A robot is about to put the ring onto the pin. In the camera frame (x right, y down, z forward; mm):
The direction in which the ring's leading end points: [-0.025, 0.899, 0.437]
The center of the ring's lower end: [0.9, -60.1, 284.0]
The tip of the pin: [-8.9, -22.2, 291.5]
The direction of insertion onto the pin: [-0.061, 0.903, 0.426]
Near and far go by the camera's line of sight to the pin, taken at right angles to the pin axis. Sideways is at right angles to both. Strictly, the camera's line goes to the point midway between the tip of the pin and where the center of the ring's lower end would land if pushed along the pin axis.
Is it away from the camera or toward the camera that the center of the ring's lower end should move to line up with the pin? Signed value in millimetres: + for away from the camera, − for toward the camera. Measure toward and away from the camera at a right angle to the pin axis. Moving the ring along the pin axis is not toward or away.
-9.4
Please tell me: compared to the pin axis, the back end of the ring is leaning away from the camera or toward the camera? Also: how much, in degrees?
0.6 deg toward
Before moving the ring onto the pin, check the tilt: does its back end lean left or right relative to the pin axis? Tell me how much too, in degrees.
2.1 deg left
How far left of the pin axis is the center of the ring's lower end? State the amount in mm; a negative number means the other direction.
-7.4
